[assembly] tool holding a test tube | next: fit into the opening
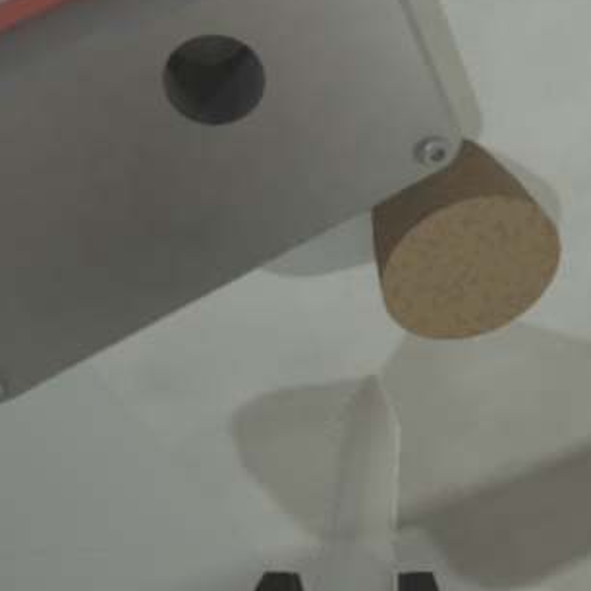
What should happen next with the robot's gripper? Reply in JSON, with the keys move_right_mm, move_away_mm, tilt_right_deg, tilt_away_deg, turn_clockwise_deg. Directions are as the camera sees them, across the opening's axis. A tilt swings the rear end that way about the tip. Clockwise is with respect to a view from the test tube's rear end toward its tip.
{"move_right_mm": -9.8, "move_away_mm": -55.0, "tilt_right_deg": 20, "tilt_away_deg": -2, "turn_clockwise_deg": 0}
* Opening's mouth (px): [215, 81]
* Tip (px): [372, 378]
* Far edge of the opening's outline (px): [229, 123]
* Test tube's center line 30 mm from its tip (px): [355, 572]
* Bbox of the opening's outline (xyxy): [162, 34, 265, 125]
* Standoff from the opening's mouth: 9.6 mm
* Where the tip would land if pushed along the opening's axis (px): [358, 337]
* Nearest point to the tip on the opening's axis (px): [220, 113]
